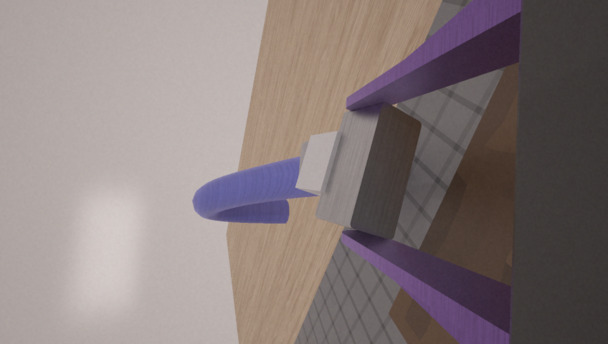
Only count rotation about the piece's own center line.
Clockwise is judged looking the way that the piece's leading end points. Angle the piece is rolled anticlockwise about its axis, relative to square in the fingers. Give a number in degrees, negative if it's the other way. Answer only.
-16.7
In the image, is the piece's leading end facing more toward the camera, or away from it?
away
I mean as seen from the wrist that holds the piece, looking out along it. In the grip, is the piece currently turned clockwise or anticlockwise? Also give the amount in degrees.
16.7 degrees clockwise
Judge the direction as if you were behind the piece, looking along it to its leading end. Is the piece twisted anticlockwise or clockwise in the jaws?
clockwise
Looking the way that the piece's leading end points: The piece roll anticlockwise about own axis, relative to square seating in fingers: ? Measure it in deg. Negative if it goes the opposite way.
-16.7
